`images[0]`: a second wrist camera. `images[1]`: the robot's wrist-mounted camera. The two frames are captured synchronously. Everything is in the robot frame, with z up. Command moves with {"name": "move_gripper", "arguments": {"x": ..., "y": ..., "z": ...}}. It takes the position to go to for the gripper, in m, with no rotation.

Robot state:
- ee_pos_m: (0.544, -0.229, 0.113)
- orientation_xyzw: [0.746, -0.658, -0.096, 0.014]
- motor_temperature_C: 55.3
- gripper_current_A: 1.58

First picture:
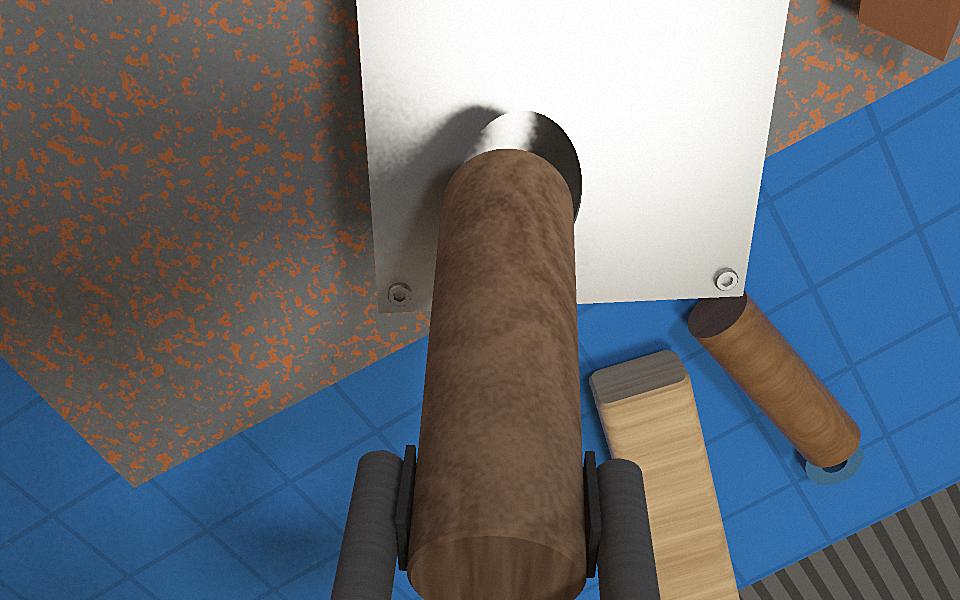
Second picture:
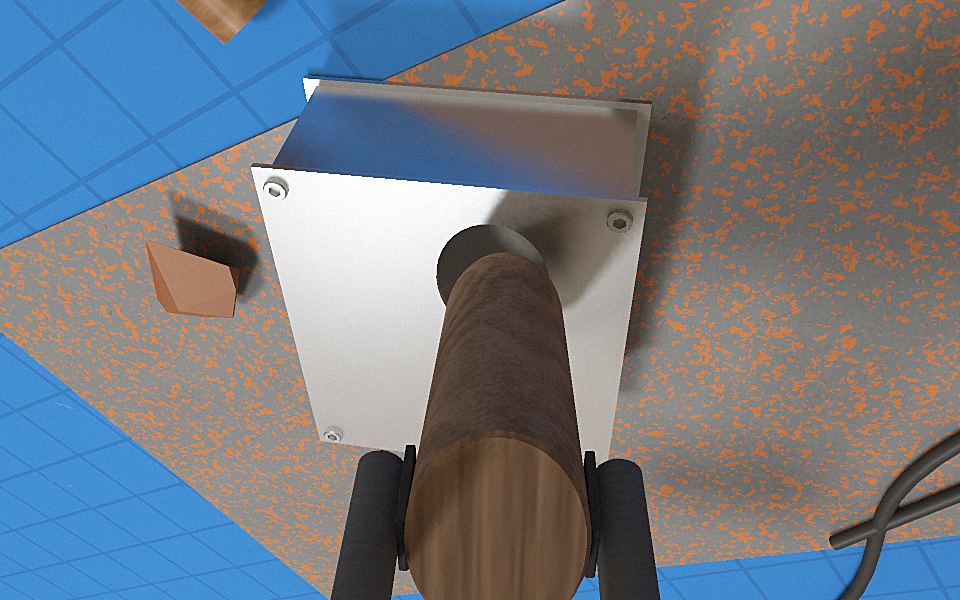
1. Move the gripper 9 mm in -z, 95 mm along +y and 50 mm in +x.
{"name": "move_gripper", "arguments": {"x": 0.594, "y": -0.134, "z": 0.104}}
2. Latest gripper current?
1.58 A
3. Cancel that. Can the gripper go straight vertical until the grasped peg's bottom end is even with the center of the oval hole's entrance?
{"name": "move_gripper", "arguments": {"x": 0.544, "y": -0.229, "z": 0.099}}
